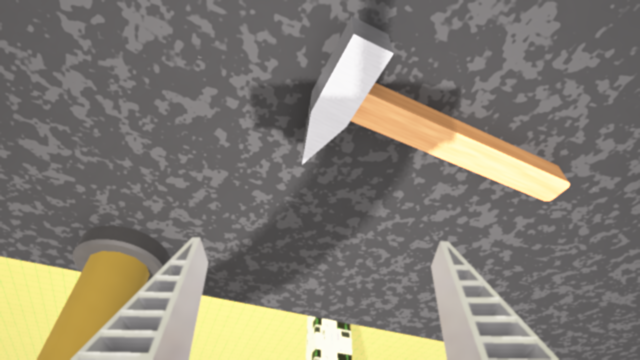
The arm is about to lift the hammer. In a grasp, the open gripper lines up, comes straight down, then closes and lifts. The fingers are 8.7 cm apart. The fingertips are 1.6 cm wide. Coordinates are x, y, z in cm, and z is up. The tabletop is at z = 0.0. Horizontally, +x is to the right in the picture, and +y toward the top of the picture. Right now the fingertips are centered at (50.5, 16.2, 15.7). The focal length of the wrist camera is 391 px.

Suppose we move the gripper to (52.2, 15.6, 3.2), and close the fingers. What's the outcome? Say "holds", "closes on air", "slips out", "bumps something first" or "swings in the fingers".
closes on air

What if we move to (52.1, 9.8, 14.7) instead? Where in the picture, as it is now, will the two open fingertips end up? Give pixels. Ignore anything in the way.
(266, 308) and (437, 311)

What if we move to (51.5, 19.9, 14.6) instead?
(217, 154) and (480, 158)
